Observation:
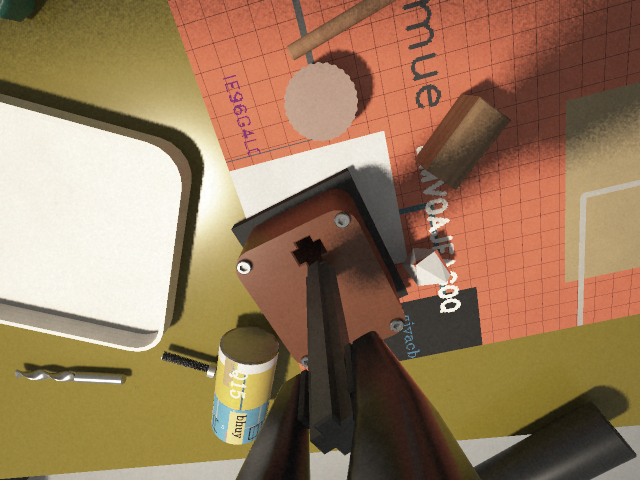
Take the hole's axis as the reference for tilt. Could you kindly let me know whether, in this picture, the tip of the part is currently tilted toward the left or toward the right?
The tip is tilted toward the left.
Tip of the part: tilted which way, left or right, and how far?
3° to the left
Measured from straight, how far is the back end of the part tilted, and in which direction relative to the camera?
4°, toward the camera
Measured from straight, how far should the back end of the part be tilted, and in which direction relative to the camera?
4°, away from the camera
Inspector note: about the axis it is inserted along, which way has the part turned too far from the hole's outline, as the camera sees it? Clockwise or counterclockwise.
counterclockwise
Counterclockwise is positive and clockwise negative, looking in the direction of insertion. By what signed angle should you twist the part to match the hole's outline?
-10°
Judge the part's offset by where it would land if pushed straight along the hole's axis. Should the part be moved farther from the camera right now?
No
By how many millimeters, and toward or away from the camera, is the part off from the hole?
8 mm away from the camera.
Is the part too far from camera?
Yes
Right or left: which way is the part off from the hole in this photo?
It's off to the right.
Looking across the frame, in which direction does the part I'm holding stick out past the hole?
To the right.
